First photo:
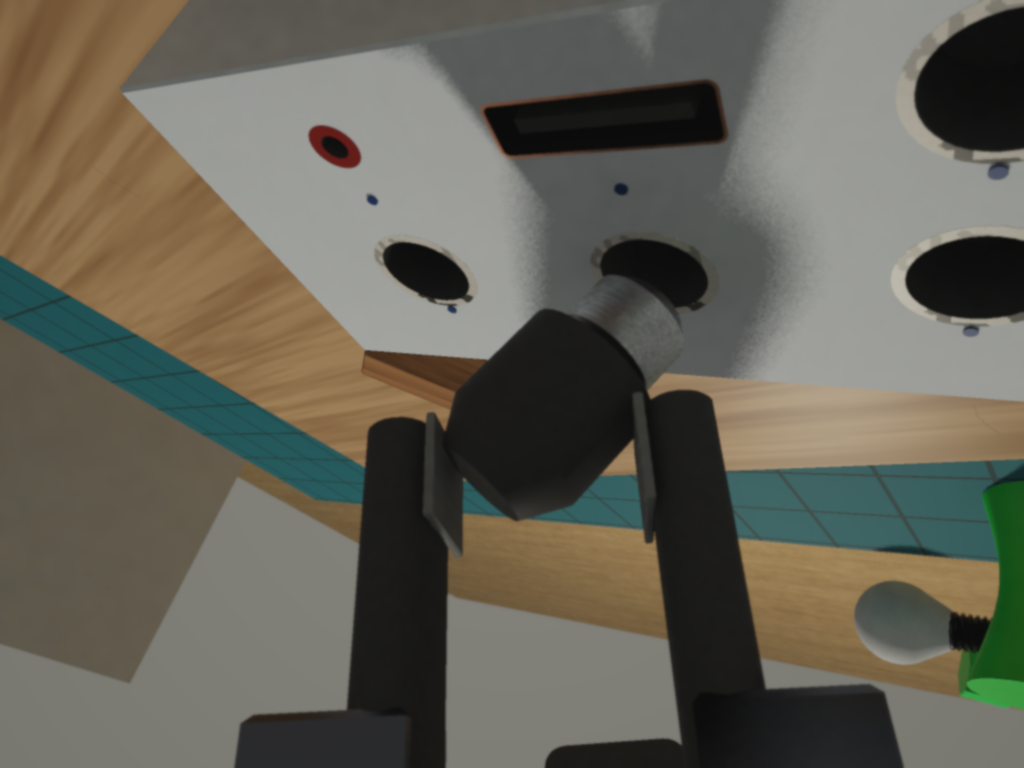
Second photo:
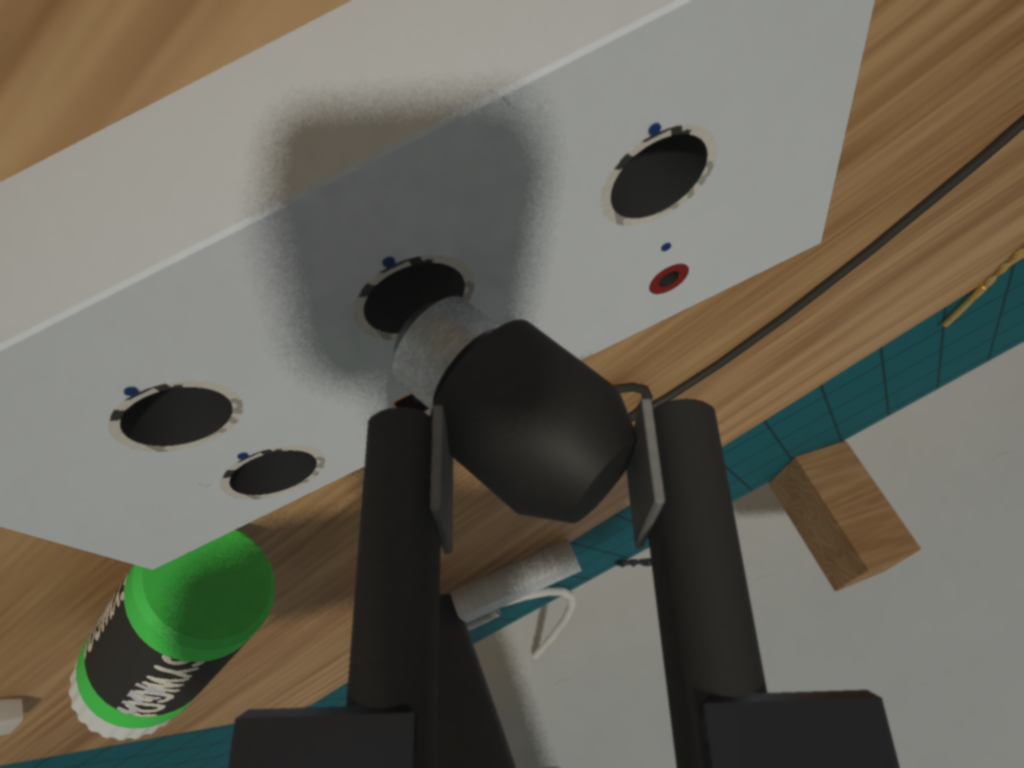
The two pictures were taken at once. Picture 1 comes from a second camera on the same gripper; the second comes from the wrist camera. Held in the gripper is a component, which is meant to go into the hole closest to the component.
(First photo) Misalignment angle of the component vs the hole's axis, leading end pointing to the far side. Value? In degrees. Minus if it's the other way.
-5

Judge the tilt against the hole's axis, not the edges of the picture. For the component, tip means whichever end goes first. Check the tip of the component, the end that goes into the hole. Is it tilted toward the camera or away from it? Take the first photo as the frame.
Toward the camera

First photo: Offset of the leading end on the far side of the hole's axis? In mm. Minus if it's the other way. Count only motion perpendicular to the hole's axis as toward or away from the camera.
-0.6

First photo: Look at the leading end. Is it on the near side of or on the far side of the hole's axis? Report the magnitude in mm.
near side, 0.6 mm

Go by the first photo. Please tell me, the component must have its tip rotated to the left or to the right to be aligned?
To the left.

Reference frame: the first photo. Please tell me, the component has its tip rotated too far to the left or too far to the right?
Too far to the right.

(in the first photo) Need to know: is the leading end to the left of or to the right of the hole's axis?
right
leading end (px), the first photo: (650,306)
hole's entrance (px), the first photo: (653,275)
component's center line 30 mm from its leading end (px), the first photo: (519,442)
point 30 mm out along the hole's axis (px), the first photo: (604,440)
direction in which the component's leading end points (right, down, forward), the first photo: [0.68, -0.68, 0.26]
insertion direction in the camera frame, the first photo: [0.31, -0.85, 0.42]
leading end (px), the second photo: (421,332)
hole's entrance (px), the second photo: (415,299)
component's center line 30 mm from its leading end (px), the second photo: (561,446)
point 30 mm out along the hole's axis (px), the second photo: (478,453)
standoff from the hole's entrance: 6.3 mm
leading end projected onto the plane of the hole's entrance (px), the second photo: (409,303)
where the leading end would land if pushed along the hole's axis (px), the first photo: (659,275)

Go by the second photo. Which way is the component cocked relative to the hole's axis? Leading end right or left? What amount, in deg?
left, 25°

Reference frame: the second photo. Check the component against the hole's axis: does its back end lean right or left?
right
